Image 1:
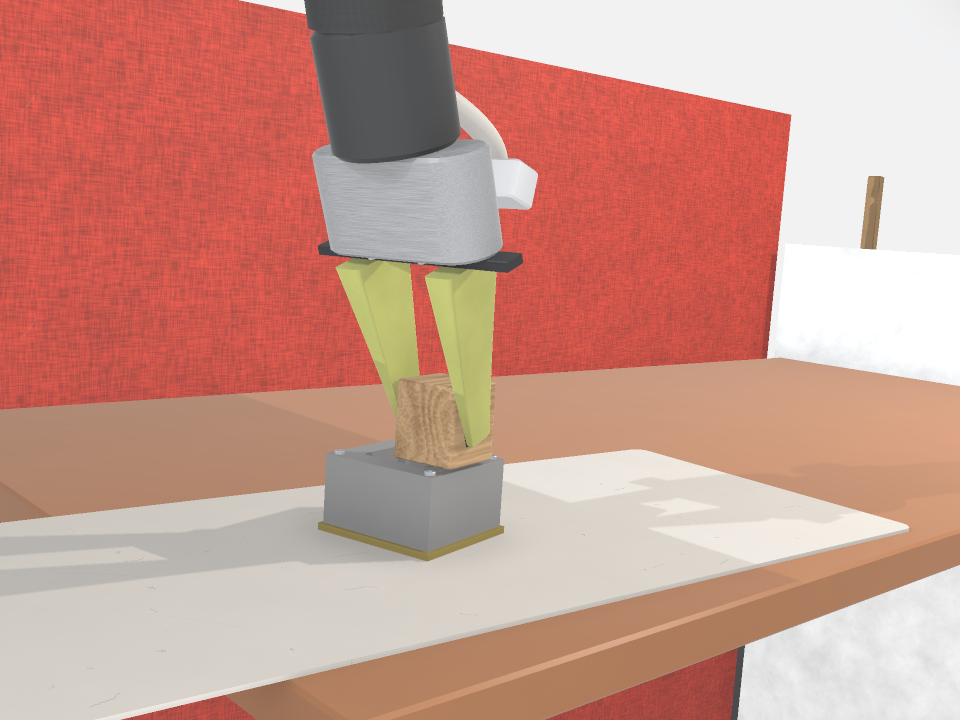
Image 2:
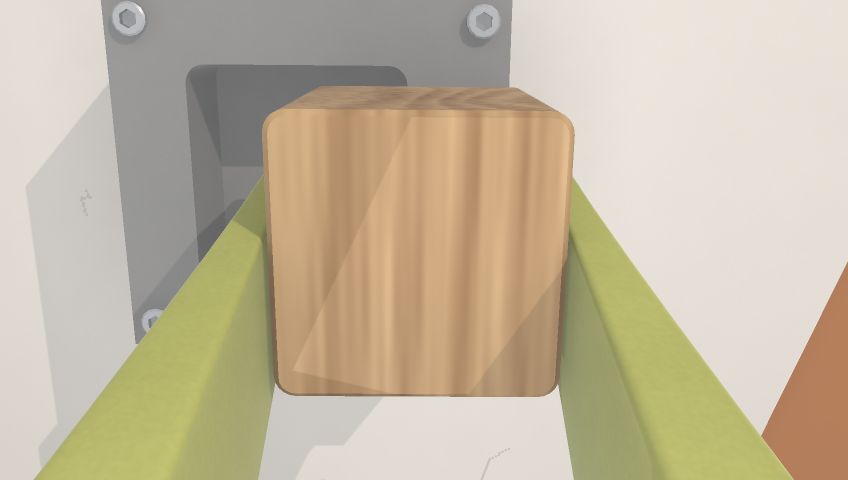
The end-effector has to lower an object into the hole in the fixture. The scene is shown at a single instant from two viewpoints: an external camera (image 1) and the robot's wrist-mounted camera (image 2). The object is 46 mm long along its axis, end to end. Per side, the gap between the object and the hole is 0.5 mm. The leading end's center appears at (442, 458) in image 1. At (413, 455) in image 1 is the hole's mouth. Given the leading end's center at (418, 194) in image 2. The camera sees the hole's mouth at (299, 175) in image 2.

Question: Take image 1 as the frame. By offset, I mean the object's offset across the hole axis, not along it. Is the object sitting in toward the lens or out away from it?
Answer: in
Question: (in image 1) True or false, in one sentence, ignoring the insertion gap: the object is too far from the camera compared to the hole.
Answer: False, it is not too far from the camera.
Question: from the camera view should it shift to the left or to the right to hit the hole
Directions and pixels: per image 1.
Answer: to the left
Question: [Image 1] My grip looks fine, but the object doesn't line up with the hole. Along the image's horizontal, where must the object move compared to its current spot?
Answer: To the left of it.
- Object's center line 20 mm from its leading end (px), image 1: (444, 424)
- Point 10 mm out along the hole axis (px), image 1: (414, 438)
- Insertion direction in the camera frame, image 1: [-0.06, 0.99, 0.13]
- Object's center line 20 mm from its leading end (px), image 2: (418, 217)
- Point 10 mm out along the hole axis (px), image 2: (291, 184)
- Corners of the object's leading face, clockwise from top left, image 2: (313, 89), (524, 91), (515, 290), (319, 289)
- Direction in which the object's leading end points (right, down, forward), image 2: [-0.01, -0.27, 0.96]
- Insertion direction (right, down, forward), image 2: [-0.01, -0.27, 0.96]
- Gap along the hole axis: 2.8 mm
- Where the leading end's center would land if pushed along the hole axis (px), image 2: (418, 191)
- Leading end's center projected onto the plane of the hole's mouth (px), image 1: (442, 463)
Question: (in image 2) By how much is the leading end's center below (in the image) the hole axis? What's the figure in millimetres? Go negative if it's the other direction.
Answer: 3.4
